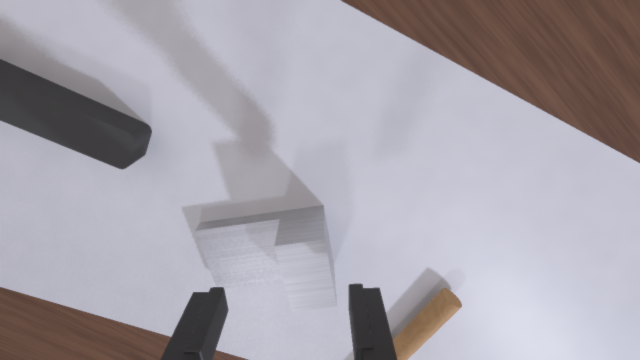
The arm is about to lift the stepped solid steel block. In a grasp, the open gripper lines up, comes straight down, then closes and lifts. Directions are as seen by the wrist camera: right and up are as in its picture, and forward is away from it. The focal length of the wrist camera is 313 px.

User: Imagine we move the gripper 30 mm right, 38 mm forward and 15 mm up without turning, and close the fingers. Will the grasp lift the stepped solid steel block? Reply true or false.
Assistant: false
